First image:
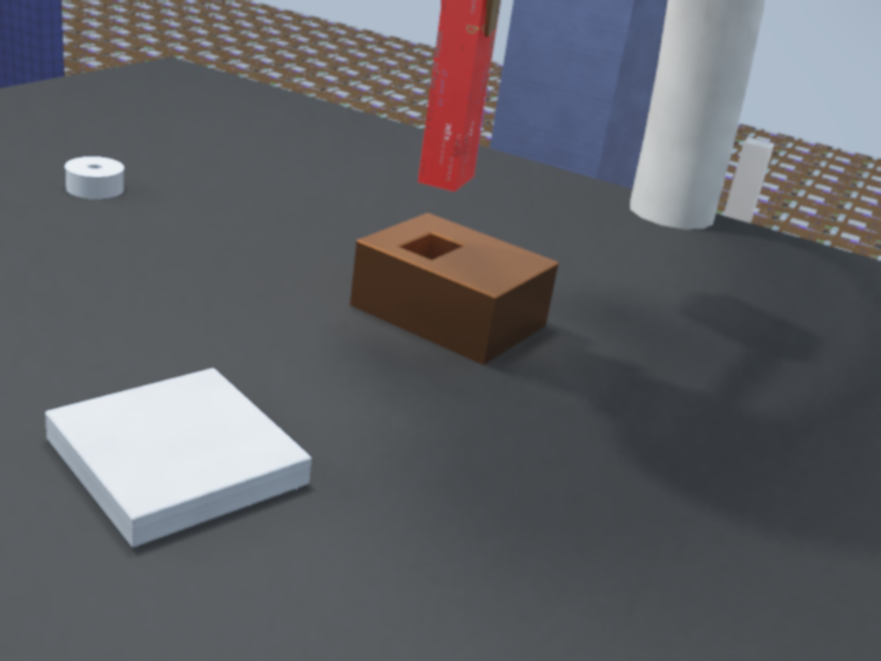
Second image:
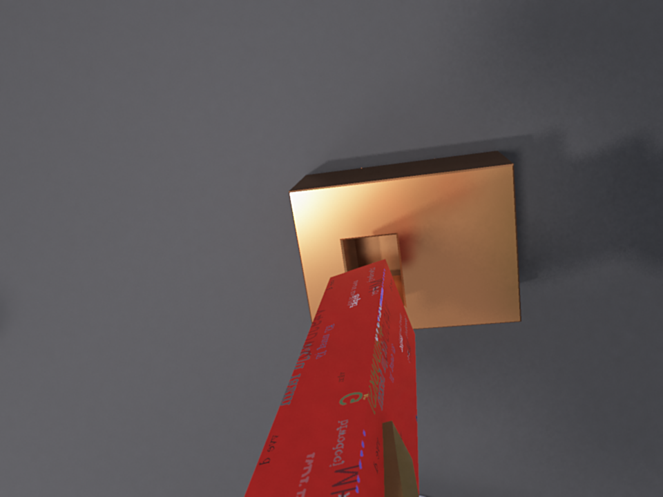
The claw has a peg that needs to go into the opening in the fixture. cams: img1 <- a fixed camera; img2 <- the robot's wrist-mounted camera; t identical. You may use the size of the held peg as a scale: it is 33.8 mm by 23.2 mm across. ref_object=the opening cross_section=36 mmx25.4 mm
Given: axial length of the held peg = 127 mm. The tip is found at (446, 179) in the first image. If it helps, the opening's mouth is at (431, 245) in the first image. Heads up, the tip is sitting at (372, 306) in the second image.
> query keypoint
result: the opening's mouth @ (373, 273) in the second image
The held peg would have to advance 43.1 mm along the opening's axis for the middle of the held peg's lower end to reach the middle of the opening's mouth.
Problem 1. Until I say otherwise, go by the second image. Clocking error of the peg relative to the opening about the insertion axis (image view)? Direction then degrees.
CCW 14 deg
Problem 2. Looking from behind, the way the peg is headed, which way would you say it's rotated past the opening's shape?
Counterclockwise.
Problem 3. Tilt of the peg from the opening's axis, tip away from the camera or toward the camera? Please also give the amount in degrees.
0°
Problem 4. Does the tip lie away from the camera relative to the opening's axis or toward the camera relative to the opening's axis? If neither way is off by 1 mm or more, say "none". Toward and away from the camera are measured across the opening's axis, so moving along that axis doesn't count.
Toward
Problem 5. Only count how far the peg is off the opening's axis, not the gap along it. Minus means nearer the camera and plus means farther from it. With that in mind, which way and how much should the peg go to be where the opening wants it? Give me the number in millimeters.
+3 mm
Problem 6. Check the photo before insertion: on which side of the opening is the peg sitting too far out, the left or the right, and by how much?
The right, 2 mm
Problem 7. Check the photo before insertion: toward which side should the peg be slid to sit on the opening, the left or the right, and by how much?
The left, 2 mm
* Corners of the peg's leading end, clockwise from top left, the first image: (417, 182), (438, 167), (473, 176), (454, 191)
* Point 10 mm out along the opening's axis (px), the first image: (433, 230)
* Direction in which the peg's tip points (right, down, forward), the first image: [-0.13, 0.88, 0.45]
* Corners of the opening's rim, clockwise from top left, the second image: (342, 240), (396, 235), (404, 306), (352, 310)
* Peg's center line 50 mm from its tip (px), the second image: (362, 372)
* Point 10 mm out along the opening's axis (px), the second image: (372, 281)
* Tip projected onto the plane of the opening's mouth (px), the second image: (378, 269)
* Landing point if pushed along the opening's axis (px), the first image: (436, 245)
